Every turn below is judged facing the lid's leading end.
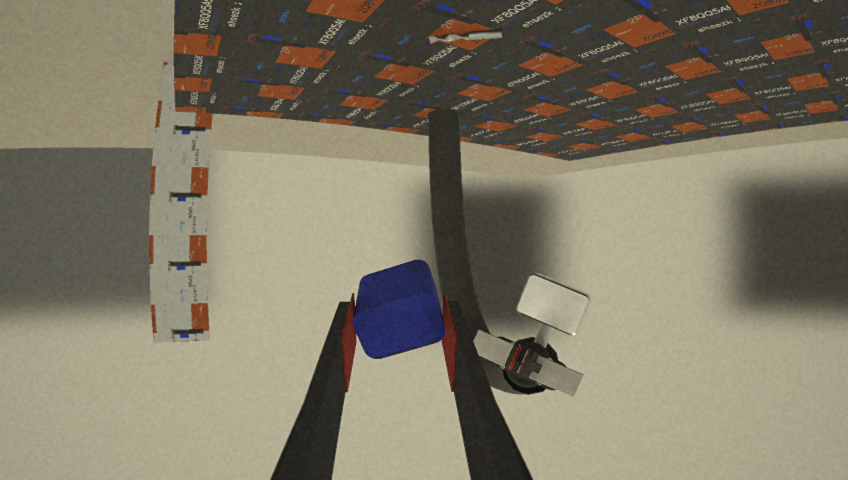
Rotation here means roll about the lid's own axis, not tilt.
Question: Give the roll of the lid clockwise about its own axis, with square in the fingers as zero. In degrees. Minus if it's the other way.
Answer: 18.2
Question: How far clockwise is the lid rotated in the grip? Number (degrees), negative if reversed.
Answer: 18.2
